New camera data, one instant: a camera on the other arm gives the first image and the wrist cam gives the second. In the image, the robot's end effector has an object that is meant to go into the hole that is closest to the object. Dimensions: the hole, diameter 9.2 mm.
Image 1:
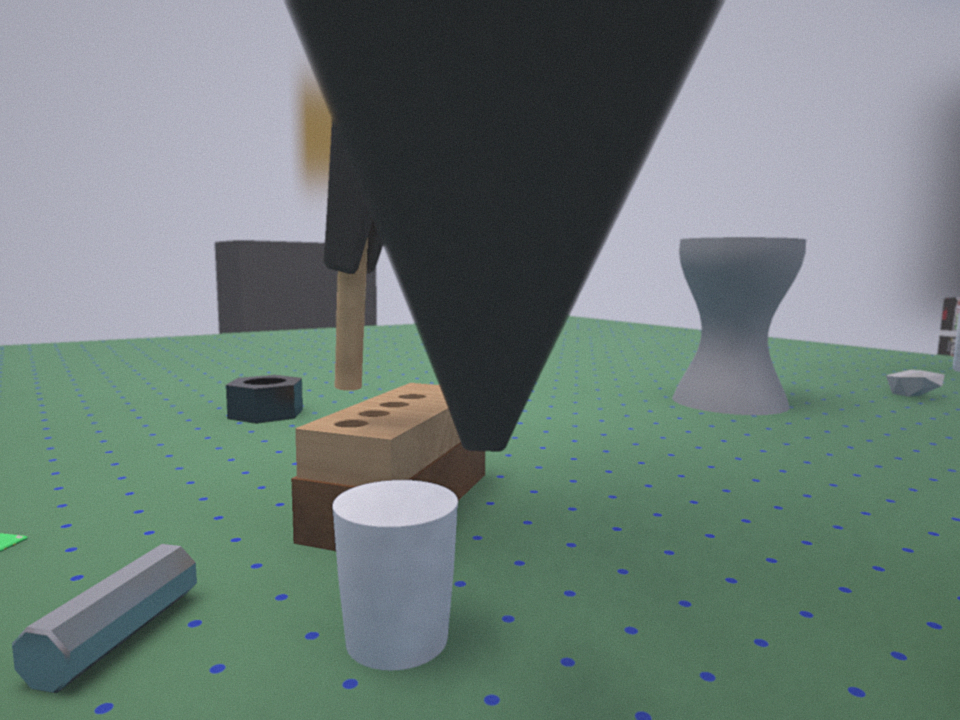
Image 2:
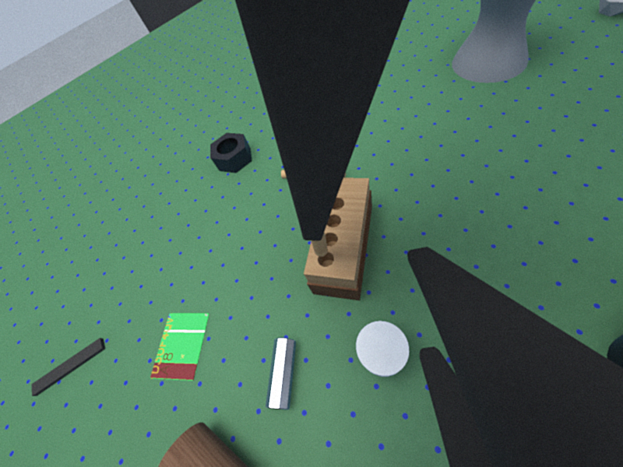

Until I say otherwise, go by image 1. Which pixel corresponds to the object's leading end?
(348, 386)

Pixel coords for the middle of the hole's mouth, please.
(351, 423)

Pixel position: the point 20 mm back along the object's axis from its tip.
(350, 314)

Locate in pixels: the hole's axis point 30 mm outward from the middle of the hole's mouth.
(349, 314)

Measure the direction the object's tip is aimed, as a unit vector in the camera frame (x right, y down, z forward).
[-0.08, 0.97, 0.24]

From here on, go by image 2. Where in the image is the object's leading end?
(320, 250)

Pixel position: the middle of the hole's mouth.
(325, 258)

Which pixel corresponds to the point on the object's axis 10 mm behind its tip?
(319, 242)

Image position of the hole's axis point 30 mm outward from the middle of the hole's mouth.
(315, 232)

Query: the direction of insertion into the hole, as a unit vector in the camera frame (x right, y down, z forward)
[0.21, 0.50, 0.84]

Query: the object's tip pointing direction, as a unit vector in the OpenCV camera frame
[0.12, 0.44, 0.89]

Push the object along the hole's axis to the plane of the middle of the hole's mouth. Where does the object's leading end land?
(324, 258)

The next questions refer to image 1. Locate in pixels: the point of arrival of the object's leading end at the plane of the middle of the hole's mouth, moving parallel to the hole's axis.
(348, 422)

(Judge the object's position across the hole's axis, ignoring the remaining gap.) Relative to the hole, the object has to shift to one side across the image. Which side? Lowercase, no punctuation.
right

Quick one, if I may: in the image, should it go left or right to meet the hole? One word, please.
right

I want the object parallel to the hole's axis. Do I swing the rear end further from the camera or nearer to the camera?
further

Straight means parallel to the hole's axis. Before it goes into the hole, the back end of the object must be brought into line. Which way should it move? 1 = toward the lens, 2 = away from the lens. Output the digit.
2

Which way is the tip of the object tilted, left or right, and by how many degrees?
Left, 2.8 degrees

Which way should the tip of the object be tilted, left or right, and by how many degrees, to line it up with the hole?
Right, 2.8 degrees

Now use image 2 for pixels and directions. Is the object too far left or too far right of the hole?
left

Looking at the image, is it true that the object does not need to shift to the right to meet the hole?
No

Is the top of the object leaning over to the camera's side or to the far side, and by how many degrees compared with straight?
To the camera's side, 5.9 degrees.

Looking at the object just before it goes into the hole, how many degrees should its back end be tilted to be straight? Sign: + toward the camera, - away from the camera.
-5.9°
